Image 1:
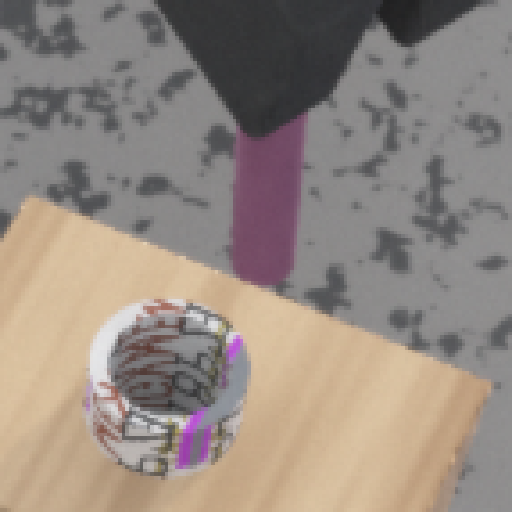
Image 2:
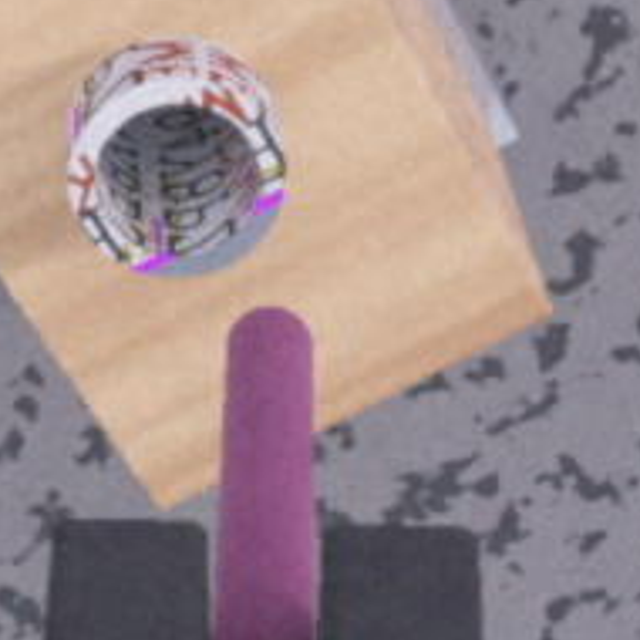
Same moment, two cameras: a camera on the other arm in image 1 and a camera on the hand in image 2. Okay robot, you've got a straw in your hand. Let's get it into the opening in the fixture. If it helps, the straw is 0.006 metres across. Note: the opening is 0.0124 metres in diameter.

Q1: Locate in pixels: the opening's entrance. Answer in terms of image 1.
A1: [169, 365]
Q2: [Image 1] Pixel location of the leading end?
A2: [262, 259]
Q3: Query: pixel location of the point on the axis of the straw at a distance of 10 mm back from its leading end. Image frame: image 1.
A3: [267, 190]
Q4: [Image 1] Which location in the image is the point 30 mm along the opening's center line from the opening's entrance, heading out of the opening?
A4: [199, 163]
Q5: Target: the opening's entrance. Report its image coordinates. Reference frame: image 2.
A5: [177, 180]
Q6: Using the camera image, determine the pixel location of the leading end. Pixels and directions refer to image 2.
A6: [269, 345]
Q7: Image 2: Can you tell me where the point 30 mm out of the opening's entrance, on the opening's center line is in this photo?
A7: [198, 380]
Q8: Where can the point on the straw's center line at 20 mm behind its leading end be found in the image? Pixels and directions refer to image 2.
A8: [266, 489]
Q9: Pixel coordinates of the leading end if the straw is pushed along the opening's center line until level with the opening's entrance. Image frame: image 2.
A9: [252, 233]
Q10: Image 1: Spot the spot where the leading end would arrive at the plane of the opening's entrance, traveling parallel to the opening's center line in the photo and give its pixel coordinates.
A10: [241, 370]
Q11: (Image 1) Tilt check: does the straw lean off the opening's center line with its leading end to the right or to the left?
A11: right
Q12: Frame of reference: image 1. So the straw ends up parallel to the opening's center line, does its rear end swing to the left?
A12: no
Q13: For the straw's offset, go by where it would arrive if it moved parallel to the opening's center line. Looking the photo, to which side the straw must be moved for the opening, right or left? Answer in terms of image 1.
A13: Left
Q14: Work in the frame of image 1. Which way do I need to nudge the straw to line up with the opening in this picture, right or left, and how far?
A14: Left, 7.1 mm
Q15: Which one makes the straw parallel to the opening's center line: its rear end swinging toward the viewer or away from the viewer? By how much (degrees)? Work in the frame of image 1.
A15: 2.2° away
